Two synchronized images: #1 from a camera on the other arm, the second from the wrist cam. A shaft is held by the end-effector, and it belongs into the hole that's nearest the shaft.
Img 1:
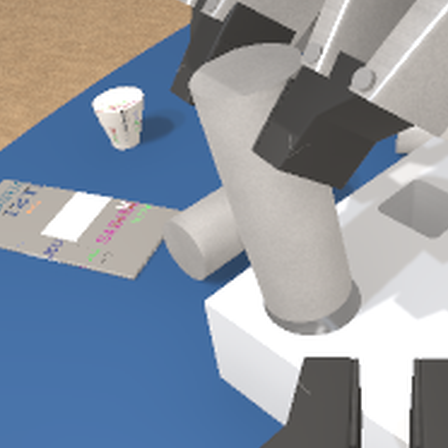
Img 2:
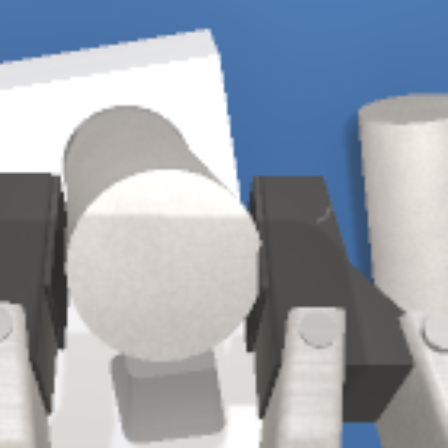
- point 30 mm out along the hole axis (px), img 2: (121, 216)
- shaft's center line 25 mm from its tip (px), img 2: (135, 192)
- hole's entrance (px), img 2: (126, 168)
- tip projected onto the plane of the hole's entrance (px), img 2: (127, 161)
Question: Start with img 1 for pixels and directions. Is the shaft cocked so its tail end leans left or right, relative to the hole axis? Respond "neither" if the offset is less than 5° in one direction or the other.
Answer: left
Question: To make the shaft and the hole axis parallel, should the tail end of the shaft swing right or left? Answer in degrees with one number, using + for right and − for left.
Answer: 10
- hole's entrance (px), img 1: (312, 298)
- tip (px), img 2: (126, 169)
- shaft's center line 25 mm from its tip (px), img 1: (289, 224)
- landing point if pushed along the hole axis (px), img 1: (308, 300)
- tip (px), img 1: (307, 288)
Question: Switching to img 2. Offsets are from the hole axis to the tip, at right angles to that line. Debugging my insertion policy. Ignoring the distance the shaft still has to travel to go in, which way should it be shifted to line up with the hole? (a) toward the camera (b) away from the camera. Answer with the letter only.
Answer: b
